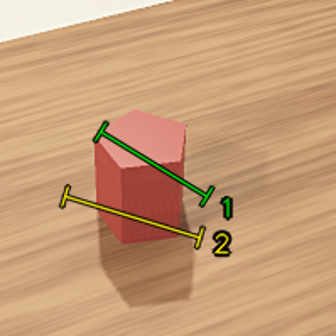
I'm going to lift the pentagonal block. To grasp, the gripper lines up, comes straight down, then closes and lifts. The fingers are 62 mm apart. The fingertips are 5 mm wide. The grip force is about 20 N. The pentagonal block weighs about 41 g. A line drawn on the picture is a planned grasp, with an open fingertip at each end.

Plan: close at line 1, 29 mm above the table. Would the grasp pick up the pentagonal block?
Yes
